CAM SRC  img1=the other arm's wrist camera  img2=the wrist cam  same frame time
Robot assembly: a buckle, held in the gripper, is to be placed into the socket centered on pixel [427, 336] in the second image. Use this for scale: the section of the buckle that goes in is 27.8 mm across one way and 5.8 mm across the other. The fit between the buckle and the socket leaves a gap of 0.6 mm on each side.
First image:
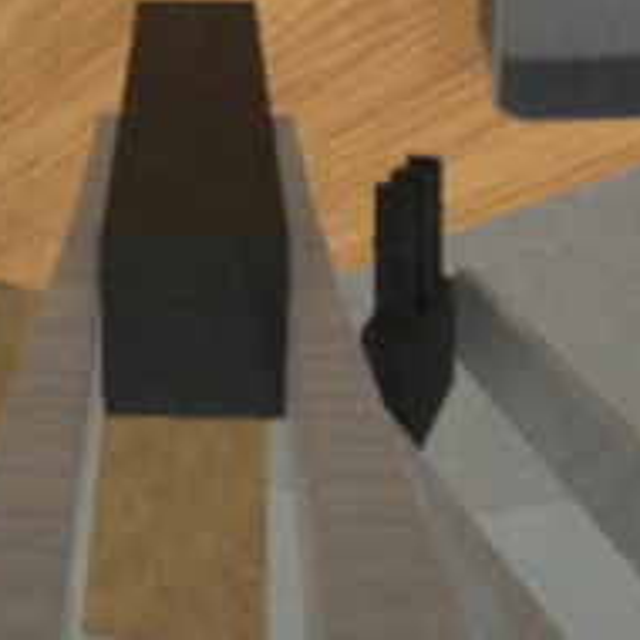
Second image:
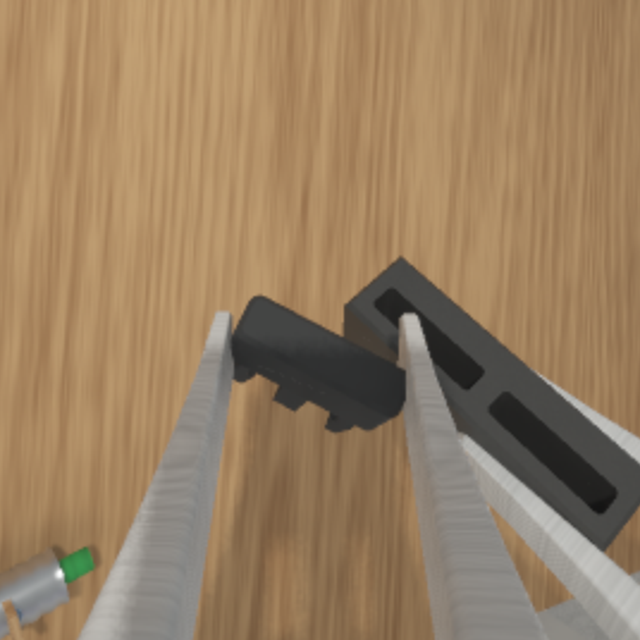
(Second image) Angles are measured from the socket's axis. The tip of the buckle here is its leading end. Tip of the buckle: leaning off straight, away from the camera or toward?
Away
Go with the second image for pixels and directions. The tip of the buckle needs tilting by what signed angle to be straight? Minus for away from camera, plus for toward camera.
+9°
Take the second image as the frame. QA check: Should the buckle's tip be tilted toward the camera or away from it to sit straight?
The tip should be tilted 9° toward the camera.
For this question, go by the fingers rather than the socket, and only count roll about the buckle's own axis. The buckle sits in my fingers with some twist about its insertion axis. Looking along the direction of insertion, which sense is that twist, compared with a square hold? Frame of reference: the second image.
Clockwise
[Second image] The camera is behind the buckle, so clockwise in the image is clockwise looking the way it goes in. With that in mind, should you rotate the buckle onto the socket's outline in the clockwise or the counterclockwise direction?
Rotate it in the clockwise direction.
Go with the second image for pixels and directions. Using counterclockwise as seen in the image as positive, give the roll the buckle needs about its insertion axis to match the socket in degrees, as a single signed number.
-23
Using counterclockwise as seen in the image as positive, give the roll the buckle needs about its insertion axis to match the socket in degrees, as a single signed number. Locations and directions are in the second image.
-23
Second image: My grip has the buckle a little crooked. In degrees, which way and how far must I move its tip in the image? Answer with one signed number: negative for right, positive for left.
-12°
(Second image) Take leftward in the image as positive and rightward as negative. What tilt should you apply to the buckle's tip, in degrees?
-12°
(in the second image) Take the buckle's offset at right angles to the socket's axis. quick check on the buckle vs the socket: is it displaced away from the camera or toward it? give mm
toward the camera, 19.2 mm
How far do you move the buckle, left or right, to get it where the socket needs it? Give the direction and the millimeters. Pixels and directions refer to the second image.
28.8 mm right
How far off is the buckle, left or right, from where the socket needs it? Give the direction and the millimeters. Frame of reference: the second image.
28.8 mm left
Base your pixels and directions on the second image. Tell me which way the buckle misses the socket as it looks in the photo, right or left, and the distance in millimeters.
Left, 28.8 millimeters
